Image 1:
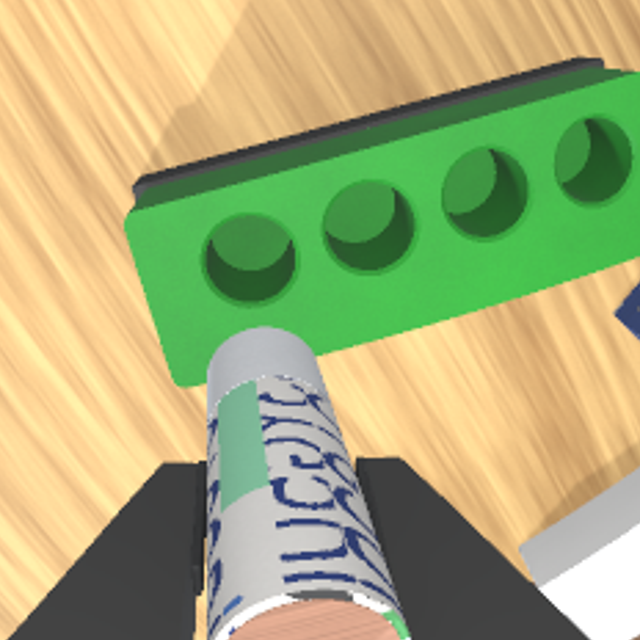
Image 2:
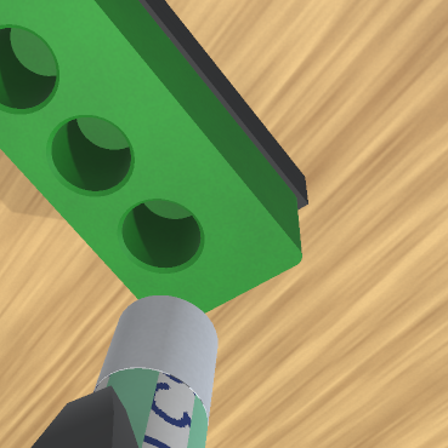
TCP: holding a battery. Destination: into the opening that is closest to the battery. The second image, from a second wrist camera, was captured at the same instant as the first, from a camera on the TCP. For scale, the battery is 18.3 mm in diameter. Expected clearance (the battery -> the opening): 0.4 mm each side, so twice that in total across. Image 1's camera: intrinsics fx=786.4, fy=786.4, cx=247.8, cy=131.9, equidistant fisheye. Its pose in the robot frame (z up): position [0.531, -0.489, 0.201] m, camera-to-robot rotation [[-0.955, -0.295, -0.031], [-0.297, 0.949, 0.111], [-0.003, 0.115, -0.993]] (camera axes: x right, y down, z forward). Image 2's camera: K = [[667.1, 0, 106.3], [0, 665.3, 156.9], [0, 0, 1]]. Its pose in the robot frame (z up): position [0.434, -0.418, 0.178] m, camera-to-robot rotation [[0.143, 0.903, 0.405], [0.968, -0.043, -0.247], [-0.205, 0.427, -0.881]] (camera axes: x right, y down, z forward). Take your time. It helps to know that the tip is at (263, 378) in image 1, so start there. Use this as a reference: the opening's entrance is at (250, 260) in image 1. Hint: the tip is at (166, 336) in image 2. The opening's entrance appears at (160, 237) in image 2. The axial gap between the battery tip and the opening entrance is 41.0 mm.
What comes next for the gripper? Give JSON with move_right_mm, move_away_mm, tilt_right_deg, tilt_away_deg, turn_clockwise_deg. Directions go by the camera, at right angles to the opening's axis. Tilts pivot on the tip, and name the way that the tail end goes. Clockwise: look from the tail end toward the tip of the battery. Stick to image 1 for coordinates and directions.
{"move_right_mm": -1.9, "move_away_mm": -8.3, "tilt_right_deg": -3, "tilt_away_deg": 0, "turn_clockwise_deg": 0}
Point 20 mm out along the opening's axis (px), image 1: (250, 290)
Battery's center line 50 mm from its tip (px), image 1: (294, 568)
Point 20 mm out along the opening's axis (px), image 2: (147, 287)
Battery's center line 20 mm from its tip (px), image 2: (147, 418)
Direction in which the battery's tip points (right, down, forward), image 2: [0.23, -0.38, 0.89]
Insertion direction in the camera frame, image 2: [0.21, -0.43, 0.88]
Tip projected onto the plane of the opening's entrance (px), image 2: (188, 220)
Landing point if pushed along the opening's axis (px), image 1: (260, 298)
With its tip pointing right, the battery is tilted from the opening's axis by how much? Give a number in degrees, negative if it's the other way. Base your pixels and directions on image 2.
2
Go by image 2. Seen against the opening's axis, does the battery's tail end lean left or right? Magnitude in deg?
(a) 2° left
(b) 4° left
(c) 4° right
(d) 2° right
a
